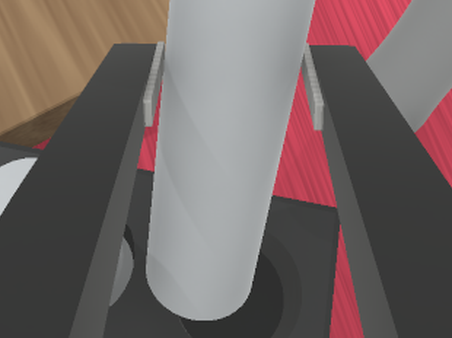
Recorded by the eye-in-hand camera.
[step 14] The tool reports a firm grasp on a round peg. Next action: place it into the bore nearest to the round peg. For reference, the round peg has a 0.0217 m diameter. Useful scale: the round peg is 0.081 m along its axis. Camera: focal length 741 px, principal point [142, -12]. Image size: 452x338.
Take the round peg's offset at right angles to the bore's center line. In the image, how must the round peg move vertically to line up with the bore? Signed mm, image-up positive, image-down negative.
-3.0 mm

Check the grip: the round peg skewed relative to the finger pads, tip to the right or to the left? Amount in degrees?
left, 7 degrees

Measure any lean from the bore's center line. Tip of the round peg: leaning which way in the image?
Left

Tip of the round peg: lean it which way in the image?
Right

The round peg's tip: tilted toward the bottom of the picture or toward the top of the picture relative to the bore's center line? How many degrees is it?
down, 31 degrees

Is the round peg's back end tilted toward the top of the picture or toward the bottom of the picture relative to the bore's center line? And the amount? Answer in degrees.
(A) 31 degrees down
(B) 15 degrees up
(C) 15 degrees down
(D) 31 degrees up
D
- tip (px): [198, 271]
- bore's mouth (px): [236, 289]
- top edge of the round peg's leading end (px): [194, 227]
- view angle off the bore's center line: 4 degrees
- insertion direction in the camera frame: [0.06, 0.42, 0.91]
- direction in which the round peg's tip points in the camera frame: [-0.05, 0.83, 0.56]

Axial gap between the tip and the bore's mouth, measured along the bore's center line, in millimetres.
Unclear when looking along the axis: about 0 to 10 mm. A side view would help.
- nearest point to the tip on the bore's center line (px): [238, 287]
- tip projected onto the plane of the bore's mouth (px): [198, 273]
